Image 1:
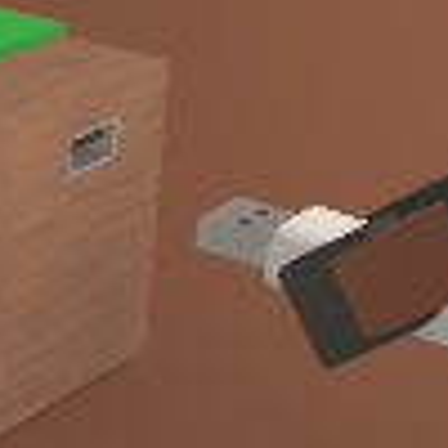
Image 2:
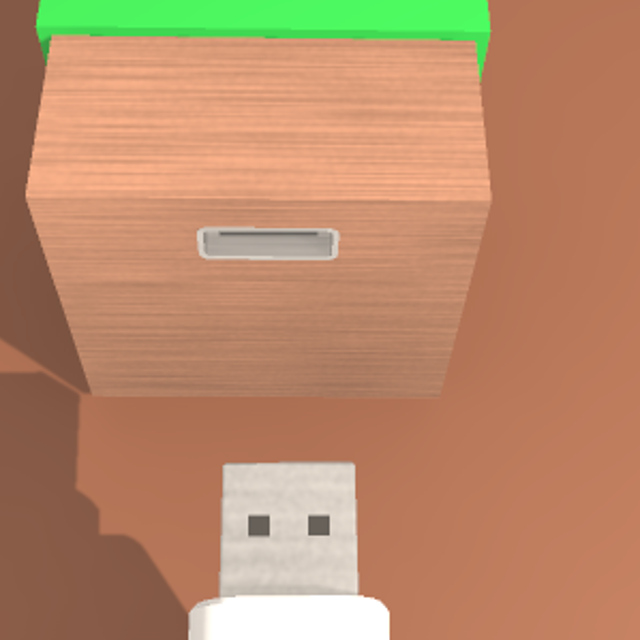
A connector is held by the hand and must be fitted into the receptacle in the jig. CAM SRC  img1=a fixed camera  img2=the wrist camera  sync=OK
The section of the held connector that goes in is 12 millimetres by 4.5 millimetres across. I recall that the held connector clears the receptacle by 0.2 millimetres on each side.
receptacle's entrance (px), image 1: (92,147)
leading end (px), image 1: (216,220)
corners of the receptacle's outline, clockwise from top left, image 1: (70,141), (116,120), (113,153), (67,175)
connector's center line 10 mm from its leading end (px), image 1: (278,240)
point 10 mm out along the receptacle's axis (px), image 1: (152,163)
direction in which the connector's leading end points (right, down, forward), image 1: [-0.90, -0.25, 0.36]
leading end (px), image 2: (289,468)
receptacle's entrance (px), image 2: (268,243)
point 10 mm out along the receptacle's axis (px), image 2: (265,337)
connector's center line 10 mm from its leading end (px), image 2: (289,581)
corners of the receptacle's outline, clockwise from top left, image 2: (202,230), (333,231), (331,256), (205,256)
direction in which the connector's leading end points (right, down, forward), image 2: [-0.02, -0.85, 0.53]
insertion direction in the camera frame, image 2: [-0.01, -0.82, 0.58]
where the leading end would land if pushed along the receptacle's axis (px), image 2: (291,277)
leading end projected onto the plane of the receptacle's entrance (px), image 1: (97,188)
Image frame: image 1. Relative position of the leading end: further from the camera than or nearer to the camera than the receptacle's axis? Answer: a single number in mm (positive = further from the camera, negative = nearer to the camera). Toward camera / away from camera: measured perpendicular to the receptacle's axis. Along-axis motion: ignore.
+5
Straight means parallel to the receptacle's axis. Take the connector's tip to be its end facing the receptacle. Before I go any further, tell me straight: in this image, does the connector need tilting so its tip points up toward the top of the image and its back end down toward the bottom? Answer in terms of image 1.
No
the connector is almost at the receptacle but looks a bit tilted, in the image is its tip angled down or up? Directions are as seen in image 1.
its tip is angled up.
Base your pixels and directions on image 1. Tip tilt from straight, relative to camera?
2° toward the camera.
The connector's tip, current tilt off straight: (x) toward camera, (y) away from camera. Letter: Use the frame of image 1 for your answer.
x
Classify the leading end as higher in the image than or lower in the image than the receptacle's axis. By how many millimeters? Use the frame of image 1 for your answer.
6 mm lower
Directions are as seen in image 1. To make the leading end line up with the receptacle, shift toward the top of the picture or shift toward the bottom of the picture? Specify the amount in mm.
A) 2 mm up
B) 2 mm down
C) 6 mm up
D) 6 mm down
C
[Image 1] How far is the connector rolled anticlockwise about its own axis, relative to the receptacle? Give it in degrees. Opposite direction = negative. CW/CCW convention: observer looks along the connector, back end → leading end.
0
